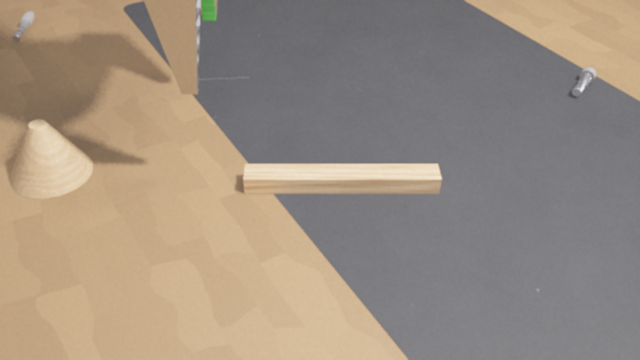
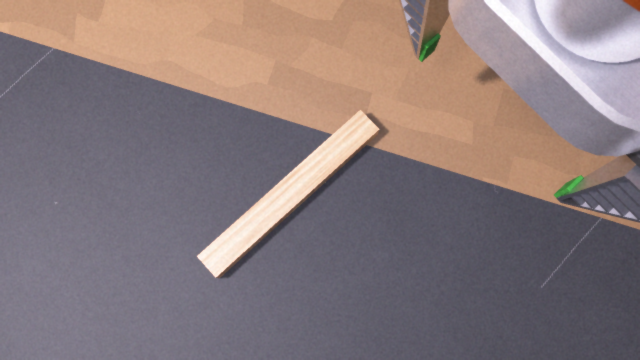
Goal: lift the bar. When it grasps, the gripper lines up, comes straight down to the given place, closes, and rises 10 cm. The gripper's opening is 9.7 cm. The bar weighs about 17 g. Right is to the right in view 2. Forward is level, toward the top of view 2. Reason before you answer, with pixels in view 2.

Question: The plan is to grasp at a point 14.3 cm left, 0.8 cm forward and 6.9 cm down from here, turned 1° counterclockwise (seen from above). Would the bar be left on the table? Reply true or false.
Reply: Open fingertips: (187, 88) and (289, 196)
Their height above the table: 0.5 cm
Way in: a finger hits the bar at (295, 191).
Answer: true
